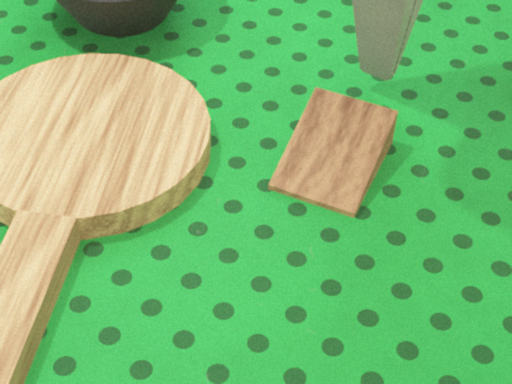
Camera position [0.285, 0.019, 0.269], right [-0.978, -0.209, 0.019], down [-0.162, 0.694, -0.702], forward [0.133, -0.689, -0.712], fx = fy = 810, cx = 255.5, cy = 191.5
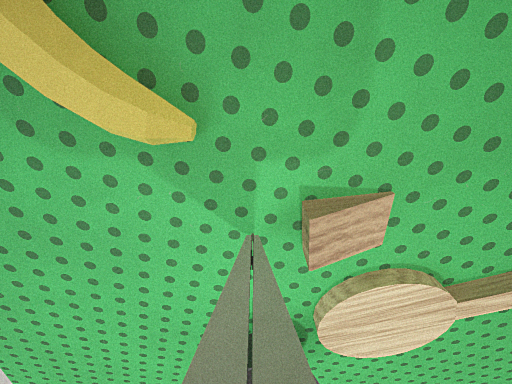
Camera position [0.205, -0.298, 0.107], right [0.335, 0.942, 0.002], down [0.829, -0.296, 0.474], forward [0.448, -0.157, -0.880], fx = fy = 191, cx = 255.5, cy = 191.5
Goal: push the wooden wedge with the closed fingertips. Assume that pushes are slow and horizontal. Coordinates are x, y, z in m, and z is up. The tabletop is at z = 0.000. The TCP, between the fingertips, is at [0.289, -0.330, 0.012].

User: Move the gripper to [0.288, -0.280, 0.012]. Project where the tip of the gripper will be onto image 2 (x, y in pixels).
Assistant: [327, 220]

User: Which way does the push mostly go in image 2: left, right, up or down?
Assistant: right

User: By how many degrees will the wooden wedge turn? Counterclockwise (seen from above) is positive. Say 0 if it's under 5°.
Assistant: -17
